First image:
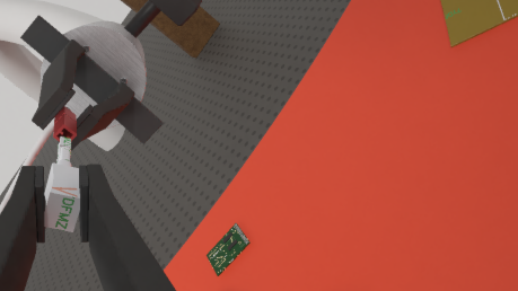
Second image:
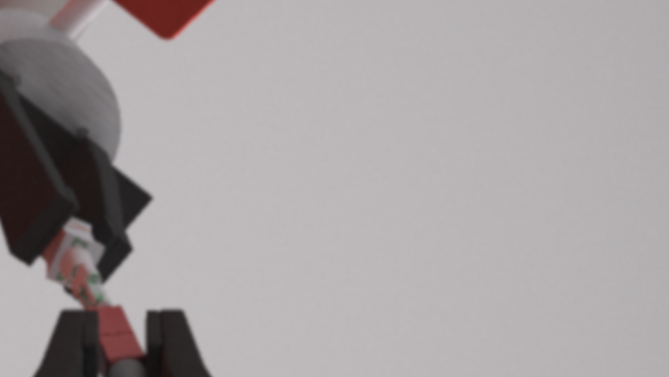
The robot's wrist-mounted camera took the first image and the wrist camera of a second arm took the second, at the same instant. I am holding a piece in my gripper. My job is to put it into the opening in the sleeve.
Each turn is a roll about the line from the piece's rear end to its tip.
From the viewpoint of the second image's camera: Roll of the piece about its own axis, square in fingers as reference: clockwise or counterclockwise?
Counterclockwise

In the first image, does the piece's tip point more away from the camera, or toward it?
Away

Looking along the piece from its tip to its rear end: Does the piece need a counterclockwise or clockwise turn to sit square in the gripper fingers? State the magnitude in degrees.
Clockwise, 14°

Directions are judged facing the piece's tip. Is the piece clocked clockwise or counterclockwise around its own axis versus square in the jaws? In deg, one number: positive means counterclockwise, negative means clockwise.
14

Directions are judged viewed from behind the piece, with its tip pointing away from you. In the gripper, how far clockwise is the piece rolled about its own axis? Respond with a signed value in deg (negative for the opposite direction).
14
